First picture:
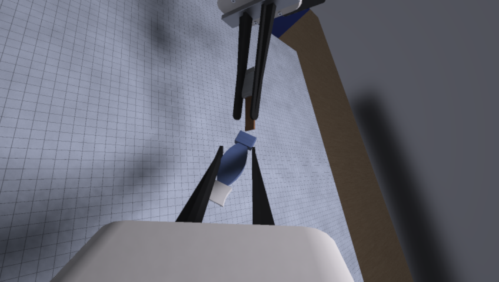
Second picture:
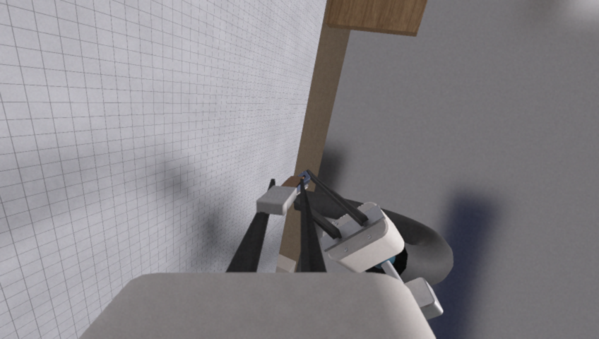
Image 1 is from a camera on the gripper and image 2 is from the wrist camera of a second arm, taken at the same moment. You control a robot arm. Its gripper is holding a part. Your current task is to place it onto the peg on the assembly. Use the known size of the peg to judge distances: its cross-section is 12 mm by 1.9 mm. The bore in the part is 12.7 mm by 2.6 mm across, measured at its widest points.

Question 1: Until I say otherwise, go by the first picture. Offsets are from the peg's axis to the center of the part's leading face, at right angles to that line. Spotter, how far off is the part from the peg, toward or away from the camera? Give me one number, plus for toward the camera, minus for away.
+4 mm
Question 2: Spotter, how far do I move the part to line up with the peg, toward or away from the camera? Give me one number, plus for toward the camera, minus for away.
-4 mm
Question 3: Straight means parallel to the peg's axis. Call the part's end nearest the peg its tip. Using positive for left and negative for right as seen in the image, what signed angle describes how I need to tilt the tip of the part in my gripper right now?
25.2°
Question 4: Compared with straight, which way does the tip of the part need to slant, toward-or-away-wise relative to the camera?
Toward the camera
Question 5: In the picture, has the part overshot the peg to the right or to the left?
It has overshot to the left.
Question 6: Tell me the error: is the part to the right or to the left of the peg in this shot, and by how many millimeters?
To the left, 2 millimeters
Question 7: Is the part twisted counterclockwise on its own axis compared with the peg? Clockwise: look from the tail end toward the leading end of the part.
no
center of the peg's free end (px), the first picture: [249, 130]
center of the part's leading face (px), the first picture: [248, 135]
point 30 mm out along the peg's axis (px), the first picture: [249, 158]
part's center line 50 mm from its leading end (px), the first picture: [224, 178]
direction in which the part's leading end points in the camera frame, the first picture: [0.43, -0.80, 0.41]
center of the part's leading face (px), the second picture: [299, 179]
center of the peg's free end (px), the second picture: [297, 177]
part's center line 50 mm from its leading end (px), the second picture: [298, 186]
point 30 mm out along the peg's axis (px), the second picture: [303, 169]
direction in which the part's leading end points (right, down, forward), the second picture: [0.03, -0.19, -0.98]
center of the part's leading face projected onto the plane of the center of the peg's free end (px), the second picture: [298, 181]
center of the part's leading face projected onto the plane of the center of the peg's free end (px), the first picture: [248, 129]
